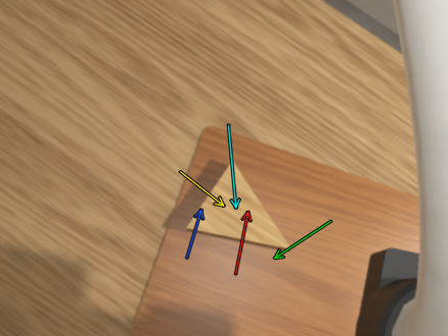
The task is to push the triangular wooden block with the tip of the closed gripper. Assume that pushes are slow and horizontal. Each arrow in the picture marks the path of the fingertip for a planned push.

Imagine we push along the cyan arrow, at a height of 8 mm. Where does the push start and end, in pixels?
From (228, 125) to (236, 207)

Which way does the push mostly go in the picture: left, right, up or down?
down

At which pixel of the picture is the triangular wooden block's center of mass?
(236, 214)

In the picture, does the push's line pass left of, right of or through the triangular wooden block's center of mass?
Through it

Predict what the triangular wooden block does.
It slides along with almost no turn.
